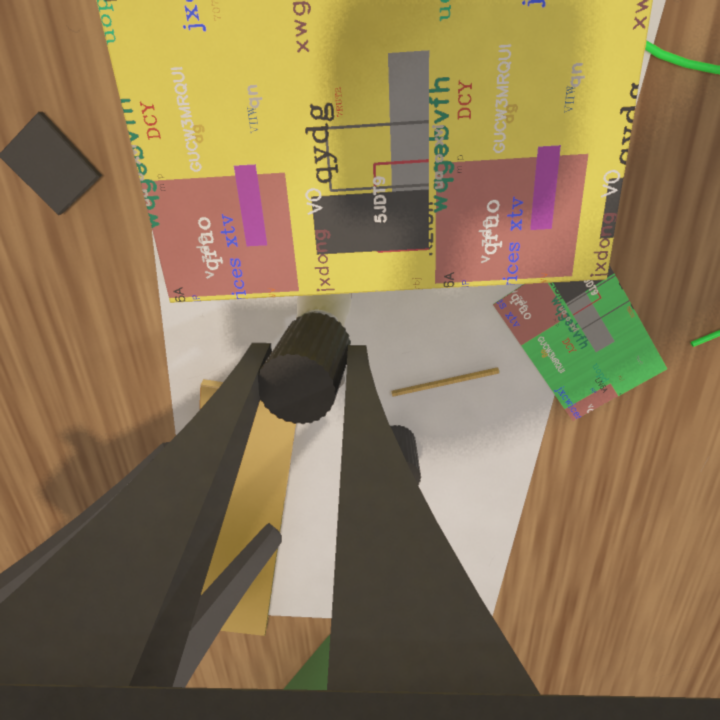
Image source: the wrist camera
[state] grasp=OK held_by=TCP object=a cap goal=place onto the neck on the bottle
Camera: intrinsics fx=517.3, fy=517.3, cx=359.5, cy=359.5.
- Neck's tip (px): (318, 333)
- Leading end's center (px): (317, 344)
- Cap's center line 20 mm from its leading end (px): (304, 371)
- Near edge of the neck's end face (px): (322, 310)
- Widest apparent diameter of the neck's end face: 51 px
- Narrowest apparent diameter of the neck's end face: 46 px
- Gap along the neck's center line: 4.5 mm
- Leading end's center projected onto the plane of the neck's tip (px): (318, 338)

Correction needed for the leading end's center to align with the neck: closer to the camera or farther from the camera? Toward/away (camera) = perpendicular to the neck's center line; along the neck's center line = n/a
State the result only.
Closer

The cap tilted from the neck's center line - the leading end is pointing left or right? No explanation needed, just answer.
Right
